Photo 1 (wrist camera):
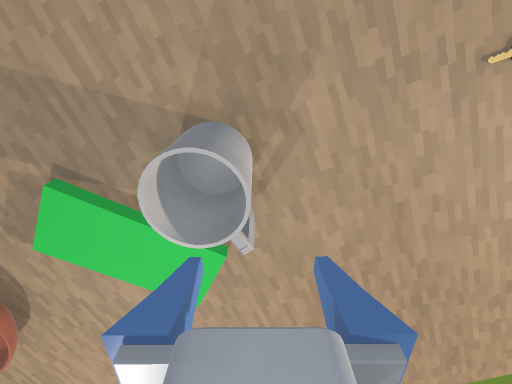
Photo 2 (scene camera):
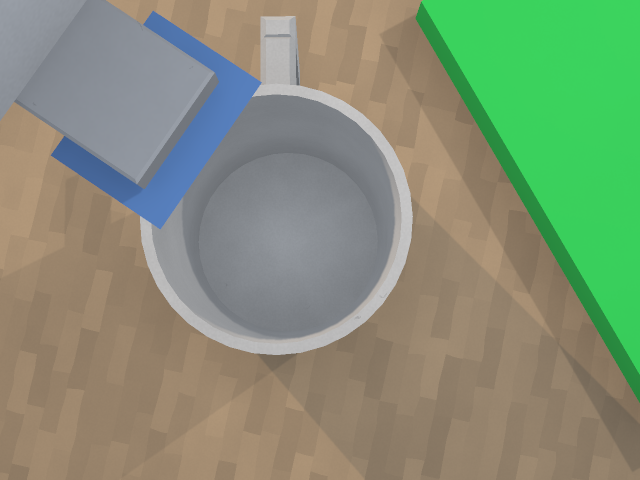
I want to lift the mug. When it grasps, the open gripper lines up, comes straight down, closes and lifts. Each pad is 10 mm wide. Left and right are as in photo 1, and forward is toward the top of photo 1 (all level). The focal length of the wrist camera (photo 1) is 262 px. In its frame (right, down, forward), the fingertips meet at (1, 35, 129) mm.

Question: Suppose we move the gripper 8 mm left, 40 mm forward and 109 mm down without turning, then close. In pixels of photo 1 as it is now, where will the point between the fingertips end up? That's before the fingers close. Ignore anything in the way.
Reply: (247, 133)

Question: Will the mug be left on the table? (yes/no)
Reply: yes

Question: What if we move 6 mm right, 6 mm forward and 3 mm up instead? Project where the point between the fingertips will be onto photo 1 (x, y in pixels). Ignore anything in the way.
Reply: (271, 258)

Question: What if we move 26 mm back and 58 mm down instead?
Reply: (257, 238)
